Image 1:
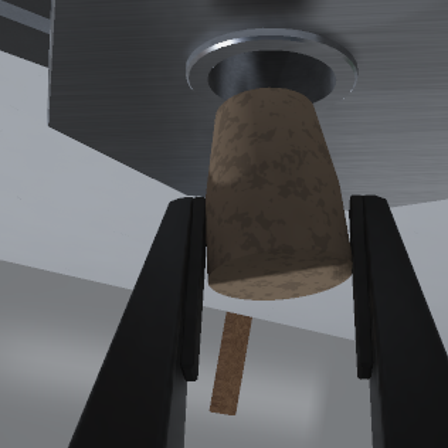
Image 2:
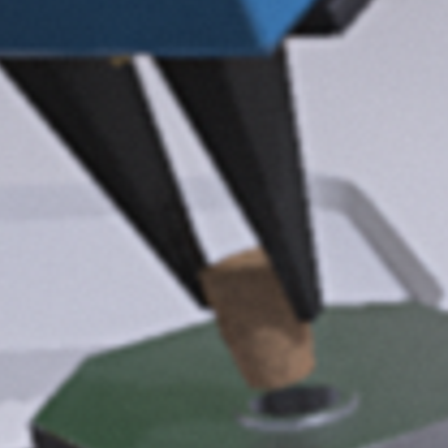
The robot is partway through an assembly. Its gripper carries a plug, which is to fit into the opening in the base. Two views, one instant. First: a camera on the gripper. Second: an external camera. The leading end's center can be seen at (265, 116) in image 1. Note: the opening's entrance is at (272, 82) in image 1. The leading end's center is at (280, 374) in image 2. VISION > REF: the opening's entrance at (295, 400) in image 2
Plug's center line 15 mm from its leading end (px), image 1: (274, 211)
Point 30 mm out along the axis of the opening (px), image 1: (272, 275)
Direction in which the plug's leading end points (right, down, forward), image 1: [-0.10, -0.96, 0.26]
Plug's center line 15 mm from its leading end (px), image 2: (260, 307)
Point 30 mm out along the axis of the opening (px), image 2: (277, 262)
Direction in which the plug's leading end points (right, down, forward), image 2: [0.27, 0.88, 0.38]
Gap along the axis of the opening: 8 mm
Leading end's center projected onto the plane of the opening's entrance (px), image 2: (284, 408)
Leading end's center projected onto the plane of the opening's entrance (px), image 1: (265, 67)
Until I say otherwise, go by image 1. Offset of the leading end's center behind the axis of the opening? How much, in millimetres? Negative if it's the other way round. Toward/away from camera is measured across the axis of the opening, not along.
-5
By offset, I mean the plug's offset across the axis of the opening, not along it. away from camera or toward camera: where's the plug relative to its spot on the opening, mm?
toward camera, 5 mm
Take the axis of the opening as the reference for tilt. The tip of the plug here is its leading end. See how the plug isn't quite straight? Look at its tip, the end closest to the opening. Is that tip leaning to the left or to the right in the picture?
Left
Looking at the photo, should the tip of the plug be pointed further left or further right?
It should be pointed further right.
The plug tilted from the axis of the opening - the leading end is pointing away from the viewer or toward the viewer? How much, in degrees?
8° away
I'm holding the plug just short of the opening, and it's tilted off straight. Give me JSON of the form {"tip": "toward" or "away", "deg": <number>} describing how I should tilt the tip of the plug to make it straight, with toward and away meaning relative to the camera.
{"tip": "toward", "deg": 8}
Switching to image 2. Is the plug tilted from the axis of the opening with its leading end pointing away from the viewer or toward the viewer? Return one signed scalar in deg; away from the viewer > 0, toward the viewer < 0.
2
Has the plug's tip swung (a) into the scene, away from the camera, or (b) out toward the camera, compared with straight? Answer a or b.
a
